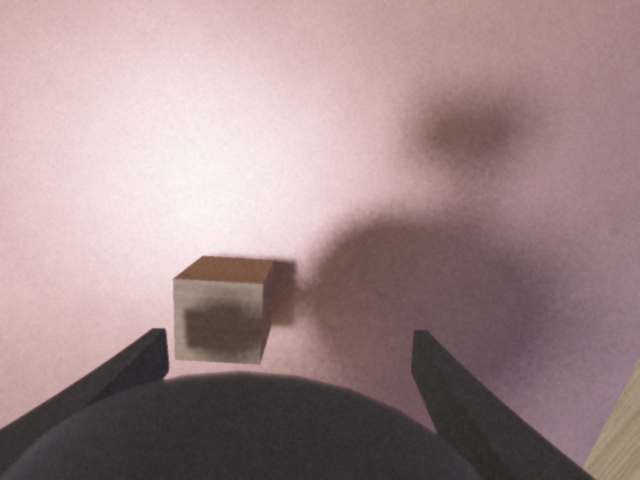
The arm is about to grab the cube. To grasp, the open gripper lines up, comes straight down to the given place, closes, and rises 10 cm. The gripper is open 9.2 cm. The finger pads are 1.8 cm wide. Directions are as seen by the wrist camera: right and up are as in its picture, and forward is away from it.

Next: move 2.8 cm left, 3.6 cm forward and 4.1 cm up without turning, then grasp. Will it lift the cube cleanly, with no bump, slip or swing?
No.

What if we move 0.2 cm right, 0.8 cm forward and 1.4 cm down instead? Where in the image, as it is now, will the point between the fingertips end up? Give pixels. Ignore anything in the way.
[297, 378]
